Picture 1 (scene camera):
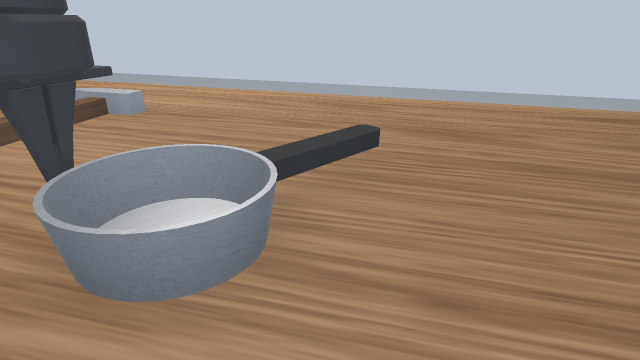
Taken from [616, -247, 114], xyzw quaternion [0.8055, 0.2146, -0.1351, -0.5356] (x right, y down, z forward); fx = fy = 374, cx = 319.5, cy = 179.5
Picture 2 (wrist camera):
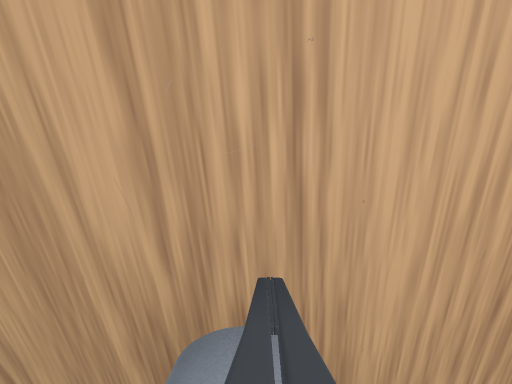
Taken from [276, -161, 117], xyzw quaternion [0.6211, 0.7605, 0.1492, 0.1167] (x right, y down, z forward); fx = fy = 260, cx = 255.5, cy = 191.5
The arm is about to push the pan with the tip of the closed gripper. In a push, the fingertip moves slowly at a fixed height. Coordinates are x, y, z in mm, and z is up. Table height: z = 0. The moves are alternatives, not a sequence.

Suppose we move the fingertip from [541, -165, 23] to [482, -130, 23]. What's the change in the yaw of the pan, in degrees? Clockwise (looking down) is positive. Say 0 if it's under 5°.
0

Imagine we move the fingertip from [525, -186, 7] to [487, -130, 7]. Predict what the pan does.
It slides, and turns counterclockwise by about 10° (seen from above).

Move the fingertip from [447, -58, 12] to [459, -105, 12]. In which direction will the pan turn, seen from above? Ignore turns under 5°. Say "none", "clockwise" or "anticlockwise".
none

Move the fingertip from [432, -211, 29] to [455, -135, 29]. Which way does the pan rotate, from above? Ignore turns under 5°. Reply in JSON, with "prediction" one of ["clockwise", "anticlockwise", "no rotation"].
{"prediction": "no rotation"}

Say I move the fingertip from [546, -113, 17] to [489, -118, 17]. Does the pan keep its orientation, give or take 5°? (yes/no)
yes

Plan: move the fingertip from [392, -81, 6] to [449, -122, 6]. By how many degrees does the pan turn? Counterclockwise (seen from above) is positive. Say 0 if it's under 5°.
22

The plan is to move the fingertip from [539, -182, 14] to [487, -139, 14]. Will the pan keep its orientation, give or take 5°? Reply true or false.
true
